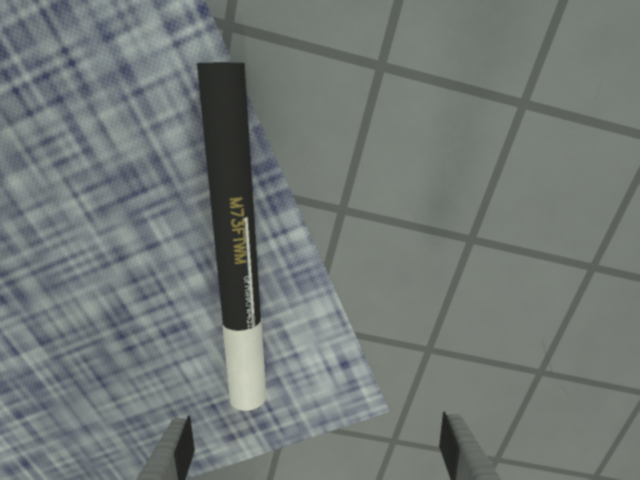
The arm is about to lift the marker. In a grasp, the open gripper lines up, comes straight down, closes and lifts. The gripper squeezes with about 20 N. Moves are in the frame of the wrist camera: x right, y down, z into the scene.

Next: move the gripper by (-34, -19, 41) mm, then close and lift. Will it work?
Yes
